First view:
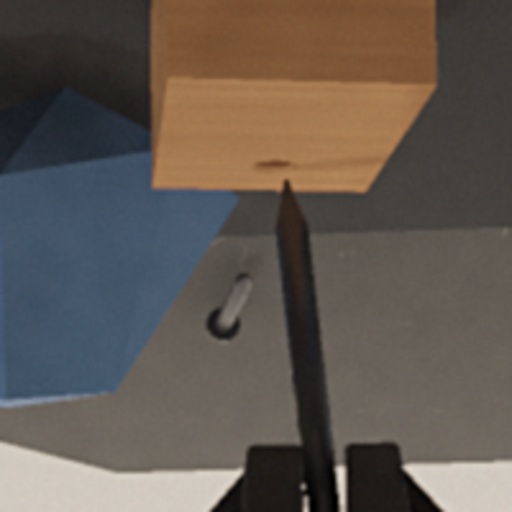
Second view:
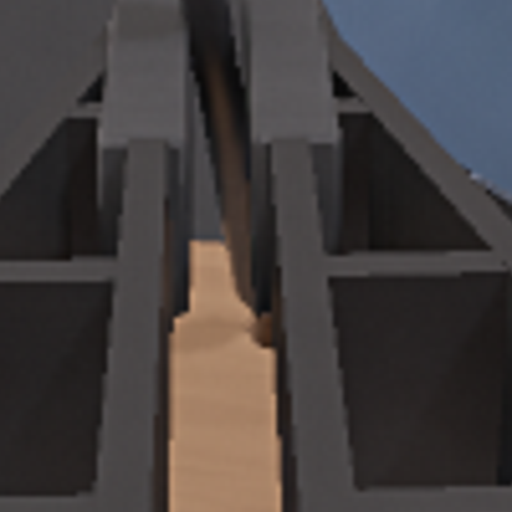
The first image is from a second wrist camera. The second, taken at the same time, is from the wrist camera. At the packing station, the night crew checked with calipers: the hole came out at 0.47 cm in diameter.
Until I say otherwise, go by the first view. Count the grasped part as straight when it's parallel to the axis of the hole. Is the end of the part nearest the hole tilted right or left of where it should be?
left
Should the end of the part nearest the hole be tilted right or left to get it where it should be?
right
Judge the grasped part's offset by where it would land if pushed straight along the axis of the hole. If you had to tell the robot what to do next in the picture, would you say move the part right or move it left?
I'd say move it left.
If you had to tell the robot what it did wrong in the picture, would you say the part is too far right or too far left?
I'd say it's too far right.
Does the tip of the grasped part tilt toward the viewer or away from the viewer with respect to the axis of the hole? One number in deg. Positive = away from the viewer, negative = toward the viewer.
5
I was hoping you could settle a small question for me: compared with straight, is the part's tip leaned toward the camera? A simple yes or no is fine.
No
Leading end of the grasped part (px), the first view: (286, 179)
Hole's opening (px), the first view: (274, 167)
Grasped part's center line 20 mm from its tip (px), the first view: (304, 341)
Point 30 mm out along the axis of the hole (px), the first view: (278, 416)
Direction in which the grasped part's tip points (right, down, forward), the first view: [-0.11, -0.98, 0.17]
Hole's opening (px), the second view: (271, 327)
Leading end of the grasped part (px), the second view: (258, 316)
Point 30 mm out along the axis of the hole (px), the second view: (274, 138)
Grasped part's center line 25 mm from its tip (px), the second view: (234, 177)
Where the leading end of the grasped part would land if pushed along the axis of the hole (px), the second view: (258, 324)
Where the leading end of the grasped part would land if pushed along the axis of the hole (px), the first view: (286, 167)
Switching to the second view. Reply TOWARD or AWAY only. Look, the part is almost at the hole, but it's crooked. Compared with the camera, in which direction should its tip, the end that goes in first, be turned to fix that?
TOWARD
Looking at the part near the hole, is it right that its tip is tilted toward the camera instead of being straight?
No
